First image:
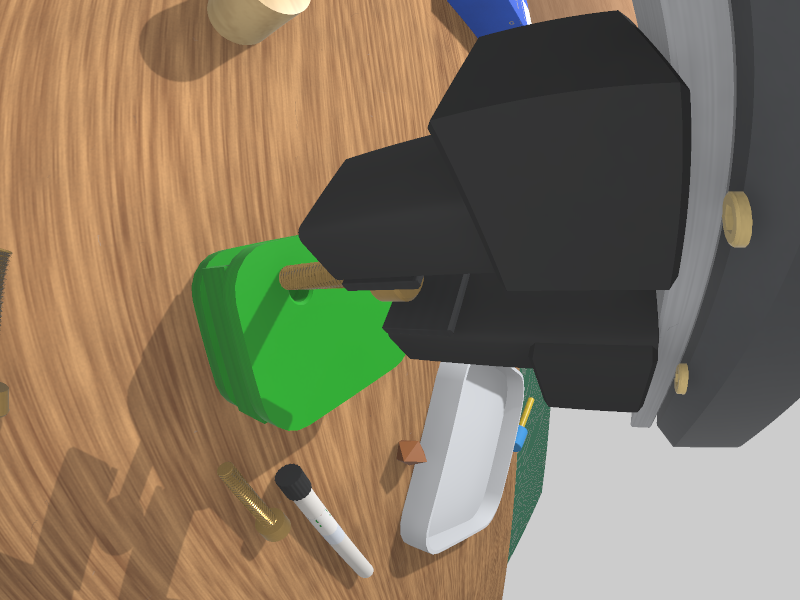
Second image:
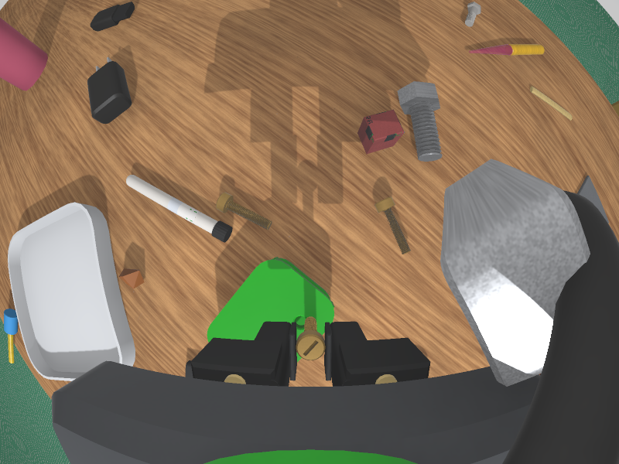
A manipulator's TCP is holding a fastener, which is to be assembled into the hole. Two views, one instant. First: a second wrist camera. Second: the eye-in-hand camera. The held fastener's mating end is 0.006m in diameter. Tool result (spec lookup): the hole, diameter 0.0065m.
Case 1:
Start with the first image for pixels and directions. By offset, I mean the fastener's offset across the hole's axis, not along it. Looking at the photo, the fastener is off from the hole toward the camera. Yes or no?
Yes

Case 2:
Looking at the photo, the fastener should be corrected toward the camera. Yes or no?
No

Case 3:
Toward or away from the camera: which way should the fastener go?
Away from the camera

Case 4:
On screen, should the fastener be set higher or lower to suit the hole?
lower

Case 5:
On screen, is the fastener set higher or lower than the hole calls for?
higher

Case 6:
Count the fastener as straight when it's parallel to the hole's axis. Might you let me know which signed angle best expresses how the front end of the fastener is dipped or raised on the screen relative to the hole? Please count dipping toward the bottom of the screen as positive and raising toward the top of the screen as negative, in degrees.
+2°

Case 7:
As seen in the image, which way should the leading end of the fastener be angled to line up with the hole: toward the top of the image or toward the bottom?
top

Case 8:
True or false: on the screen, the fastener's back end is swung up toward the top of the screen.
True
